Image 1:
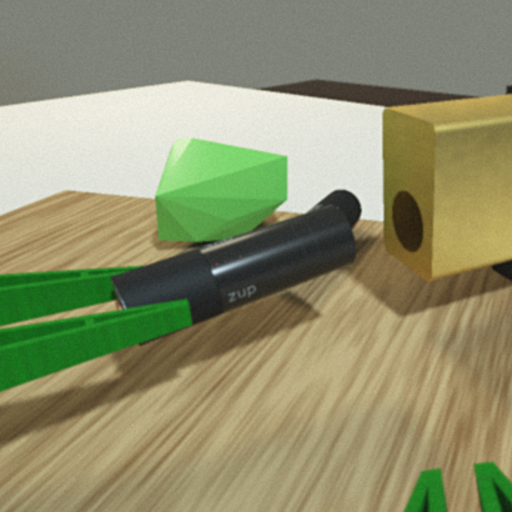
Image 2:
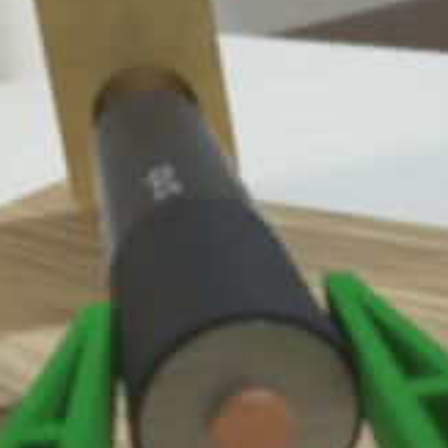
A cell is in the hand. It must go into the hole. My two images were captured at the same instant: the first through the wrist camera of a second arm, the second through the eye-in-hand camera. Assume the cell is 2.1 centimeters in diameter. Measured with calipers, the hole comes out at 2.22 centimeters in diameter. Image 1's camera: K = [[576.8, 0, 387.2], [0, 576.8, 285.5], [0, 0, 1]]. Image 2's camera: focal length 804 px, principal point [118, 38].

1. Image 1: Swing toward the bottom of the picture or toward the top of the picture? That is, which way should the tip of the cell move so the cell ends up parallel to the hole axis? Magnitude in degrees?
7° down
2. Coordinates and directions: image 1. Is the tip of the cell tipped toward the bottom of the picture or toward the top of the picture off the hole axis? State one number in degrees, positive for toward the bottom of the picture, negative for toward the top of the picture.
-7
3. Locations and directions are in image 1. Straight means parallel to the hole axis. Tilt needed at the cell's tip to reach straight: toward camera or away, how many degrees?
Toward, 3°
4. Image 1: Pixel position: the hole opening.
[407, 221]
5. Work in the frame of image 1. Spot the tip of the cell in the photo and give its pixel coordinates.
[340, 235]
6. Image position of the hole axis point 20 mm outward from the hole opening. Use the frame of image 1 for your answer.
[356, 232]
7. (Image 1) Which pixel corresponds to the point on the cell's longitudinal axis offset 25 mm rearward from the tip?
[271, 259]
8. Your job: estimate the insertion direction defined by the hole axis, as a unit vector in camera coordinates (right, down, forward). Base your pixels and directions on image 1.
[0.88, -0.22, 0.42]
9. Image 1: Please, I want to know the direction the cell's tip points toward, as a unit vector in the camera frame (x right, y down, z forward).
[0.83, -0.35, 0.44]
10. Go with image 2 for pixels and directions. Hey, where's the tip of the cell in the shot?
[151, 147]
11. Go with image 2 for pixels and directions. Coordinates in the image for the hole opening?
[146, 117]
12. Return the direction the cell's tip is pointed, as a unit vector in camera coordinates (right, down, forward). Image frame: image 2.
[-0.08, -0.21, 0.98]
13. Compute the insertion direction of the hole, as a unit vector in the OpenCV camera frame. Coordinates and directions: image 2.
[0.03, -0.13, 0.99]
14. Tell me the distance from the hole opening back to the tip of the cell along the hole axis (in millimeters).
26.0
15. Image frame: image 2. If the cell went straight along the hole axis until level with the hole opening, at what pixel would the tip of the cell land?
[149, 114]
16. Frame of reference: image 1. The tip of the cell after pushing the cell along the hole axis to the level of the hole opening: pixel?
[408, 221]
